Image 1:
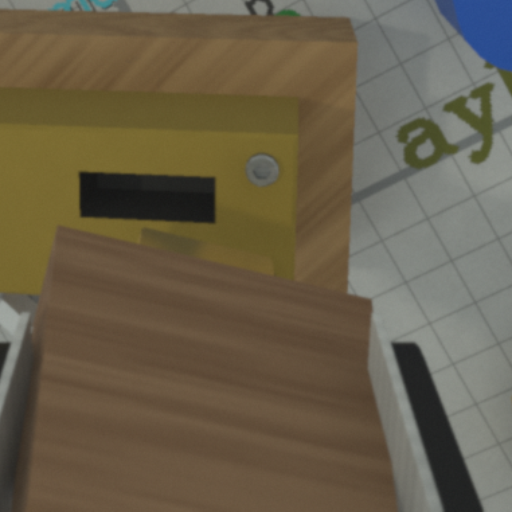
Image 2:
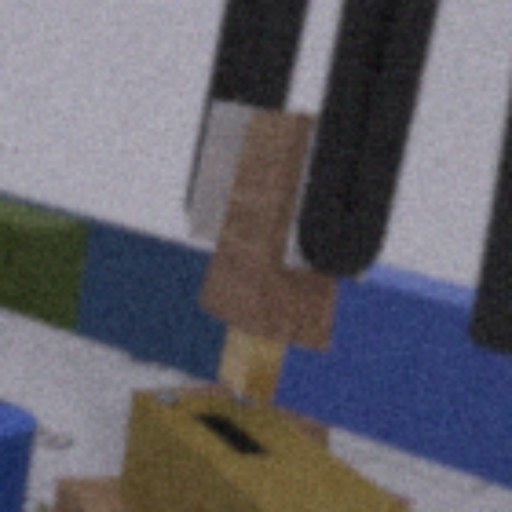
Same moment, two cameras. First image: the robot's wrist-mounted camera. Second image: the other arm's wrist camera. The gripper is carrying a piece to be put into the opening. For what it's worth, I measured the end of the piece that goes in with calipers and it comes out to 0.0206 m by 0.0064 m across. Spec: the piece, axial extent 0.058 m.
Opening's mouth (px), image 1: (146, 197)
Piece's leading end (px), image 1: (201, 258)
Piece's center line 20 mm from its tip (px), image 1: (201, 341)
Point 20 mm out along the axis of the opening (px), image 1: (123, 250)
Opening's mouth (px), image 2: (230, 433)
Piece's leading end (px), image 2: (244, 388)
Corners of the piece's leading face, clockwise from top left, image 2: (220, 377), (246, 382), (271, 401), (242, 395)
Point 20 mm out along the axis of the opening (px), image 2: (246, 337)
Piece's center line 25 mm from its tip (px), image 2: (270, 271)
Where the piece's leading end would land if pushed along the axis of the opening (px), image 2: (240, 417)
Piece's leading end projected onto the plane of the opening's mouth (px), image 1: (205, 242)
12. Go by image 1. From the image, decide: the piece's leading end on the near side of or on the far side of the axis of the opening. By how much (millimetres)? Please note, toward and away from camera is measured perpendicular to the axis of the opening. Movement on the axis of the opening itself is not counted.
4.1 mm to the far side
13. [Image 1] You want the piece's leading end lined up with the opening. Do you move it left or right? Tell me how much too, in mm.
11.2 mm left
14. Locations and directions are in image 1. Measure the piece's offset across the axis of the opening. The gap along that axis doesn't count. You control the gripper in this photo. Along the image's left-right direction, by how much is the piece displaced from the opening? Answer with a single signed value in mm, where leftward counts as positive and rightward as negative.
-11.2 mm
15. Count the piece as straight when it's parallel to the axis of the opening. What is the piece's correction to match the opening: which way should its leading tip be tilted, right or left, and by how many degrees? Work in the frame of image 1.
Right, 8 degrees
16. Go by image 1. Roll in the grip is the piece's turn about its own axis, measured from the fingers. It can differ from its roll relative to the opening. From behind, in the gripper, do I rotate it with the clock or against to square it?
against
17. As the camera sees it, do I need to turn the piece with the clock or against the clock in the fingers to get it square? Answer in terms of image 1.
against
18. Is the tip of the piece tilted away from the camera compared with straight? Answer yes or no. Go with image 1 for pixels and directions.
no
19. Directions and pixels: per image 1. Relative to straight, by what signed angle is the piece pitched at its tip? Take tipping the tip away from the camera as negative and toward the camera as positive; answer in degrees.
+5°
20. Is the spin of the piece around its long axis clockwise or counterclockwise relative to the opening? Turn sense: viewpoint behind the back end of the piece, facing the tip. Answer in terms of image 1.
Clockwise
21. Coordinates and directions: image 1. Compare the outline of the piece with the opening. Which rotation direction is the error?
Clockwise
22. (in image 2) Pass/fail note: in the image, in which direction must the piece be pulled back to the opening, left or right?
Left
